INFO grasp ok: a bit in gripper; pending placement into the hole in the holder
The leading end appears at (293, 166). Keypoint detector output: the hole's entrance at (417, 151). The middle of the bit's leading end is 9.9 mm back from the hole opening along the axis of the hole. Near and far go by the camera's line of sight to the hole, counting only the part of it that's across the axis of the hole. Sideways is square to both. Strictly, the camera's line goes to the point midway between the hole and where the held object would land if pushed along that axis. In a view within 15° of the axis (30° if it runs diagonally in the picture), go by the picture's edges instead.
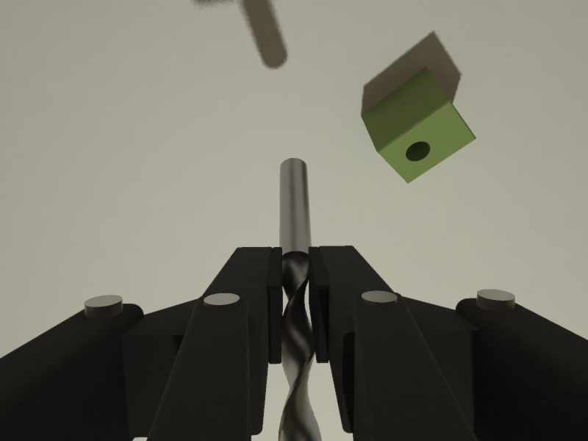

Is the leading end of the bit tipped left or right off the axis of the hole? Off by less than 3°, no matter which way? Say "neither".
Right
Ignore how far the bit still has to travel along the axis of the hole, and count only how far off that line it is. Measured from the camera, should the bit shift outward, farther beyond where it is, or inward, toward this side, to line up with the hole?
Outward
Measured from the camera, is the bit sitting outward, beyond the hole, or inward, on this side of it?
Inward
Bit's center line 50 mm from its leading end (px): (297, 323)
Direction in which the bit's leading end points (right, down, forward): [-0.02, -0.73, 0.68]
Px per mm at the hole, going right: 3.3
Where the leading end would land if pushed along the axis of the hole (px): (288, 145)
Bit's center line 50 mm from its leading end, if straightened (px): (328, 319)
